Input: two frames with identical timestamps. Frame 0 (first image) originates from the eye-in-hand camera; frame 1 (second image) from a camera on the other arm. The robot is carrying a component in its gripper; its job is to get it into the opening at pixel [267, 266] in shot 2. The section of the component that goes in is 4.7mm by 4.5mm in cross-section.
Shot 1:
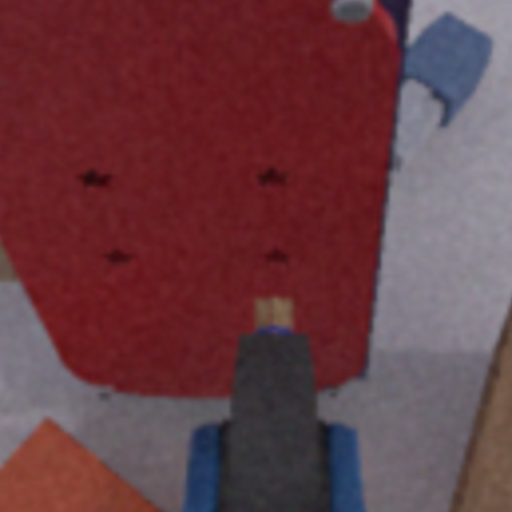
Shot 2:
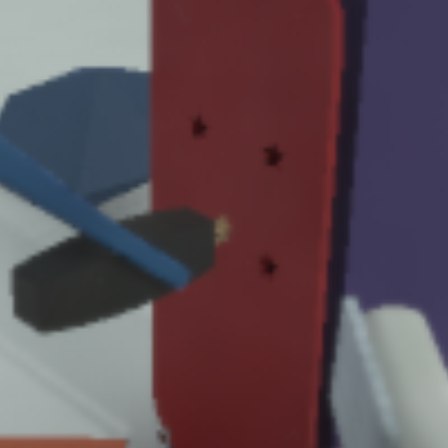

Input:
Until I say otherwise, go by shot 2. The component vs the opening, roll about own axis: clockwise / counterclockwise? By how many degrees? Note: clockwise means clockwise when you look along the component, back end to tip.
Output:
Unclear from this view: somewhere between 29 degrees clockwise and 15 degrees counterclockwise. I'd look again from closer, or from another side.
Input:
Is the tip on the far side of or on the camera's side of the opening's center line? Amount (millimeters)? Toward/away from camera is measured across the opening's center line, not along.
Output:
camera's side, 6 mm
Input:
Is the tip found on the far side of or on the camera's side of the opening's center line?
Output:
camera's side
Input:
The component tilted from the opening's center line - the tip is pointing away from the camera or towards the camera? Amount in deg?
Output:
towards, 1 degree
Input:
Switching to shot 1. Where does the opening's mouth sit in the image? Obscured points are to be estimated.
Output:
[276, 257]
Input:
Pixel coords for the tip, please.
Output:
[273, 302]
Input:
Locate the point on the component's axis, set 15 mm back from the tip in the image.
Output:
[273, 410]
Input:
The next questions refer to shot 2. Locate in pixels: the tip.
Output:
[224, 227]
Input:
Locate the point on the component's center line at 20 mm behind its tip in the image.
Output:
[144, 257]
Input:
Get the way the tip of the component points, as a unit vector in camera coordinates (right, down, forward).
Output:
[0.81, -0.33, 0.49]
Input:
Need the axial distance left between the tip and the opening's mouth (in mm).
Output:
12 mm
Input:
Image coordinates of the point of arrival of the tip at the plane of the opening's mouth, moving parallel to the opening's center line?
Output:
[270, 212]
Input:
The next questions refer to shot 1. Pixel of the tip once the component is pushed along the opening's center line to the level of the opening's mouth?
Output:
[274, 220]
